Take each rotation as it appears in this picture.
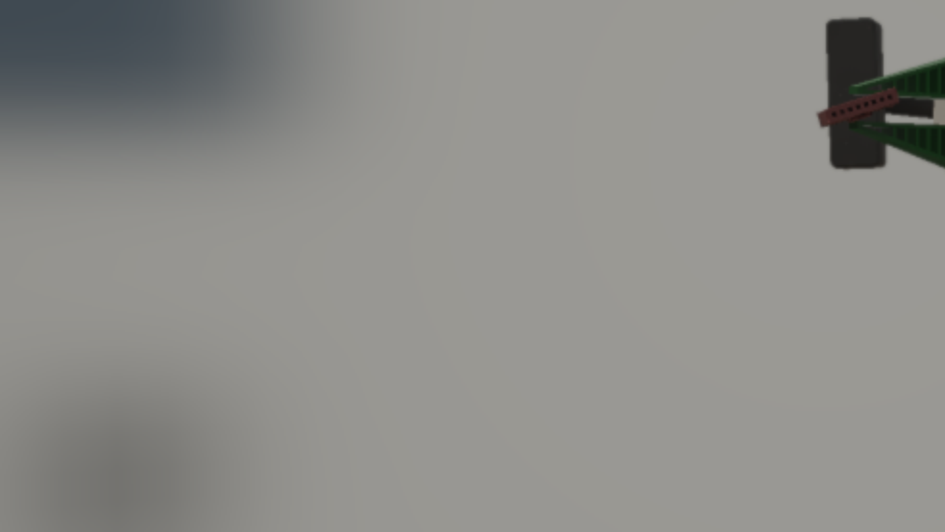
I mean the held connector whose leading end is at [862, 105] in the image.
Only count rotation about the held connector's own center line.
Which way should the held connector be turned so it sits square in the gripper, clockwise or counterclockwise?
Clockwise
